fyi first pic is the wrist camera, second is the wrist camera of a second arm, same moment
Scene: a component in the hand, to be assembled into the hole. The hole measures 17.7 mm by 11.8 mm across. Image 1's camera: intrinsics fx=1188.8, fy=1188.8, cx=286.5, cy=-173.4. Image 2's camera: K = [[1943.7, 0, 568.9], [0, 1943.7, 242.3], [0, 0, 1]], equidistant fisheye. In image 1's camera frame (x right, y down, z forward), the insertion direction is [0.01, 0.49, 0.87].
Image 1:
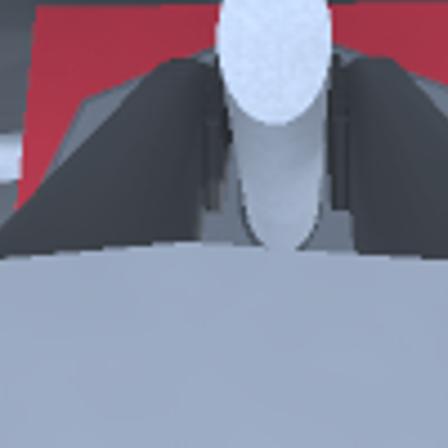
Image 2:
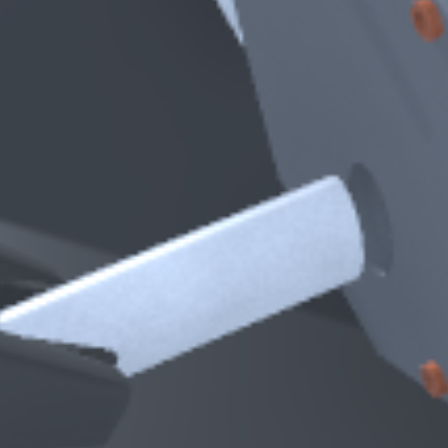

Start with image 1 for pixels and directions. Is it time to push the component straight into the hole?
Yes. It's lined up and straight, so slide it straight in.
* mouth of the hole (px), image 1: [280, 195]
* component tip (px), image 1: [282, 192]
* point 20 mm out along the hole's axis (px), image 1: [278, 161]
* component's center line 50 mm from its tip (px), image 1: [276, 83]
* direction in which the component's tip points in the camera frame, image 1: [0.01, 0.49, 0.87]
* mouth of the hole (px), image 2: [370, 220]
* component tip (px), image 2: [343, 227]
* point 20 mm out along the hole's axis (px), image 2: [233, 277]
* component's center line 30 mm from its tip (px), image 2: [133, 315]
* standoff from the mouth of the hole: 0.38 cm
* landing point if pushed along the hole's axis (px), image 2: [369, 216]
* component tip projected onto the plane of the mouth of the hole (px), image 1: [282, 198]
